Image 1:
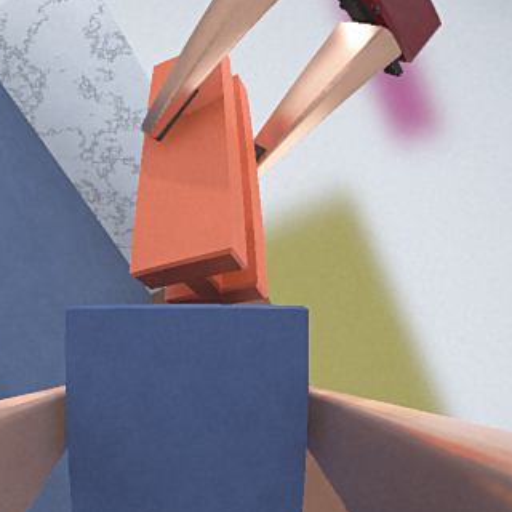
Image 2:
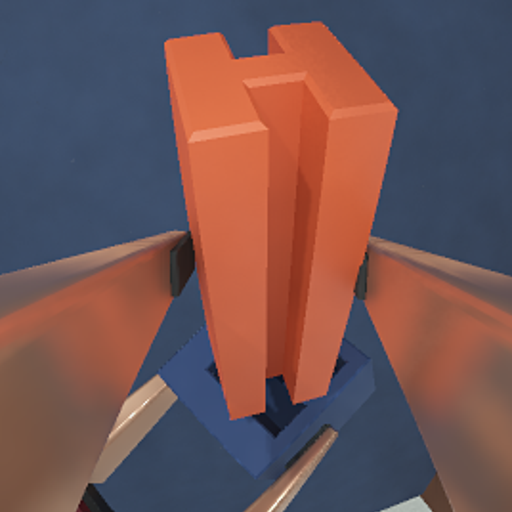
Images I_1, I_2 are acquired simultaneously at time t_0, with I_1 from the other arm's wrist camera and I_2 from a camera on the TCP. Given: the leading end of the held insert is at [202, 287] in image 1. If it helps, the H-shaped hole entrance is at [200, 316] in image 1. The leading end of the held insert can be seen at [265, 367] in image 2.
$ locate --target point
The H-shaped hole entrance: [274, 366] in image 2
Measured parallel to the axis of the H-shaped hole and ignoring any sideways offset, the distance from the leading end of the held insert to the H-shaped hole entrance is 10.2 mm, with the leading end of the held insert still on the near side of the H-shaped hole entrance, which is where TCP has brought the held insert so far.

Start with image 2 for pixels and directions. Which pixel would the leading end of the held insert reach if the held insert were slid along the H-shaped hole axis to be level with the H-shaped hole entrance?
[271, 372]
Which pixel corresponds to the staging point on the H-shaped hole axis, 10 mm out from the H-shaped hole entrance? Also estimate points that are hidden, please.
[268, 361]
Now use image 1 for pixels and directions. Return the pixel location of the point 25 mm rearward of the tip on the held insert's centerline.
[202, 230]
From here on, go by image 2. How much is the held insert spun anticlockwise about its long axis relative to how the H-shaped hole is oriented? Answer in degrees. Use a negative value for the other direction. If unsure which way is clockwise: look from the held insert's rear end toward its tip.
-27
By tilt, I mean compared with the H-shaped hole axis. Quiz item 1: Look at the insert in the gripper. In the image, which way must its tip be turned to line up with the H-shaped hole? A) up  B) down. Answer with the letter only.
A
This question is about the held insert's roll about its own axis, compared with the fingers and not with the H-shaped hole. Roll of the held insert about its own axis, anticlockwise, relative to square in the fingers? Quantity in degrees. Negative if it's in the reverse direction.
17
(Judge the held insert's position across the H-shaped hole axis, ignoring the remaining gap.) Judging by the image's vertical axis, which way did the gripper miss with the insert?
Down
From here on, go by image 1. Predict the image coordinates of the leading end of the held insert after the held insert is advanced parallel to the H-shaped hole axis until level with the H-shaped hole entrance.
[202, 315]
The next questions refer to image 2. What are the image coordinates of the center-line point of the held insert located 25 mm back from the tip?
[265, 338]
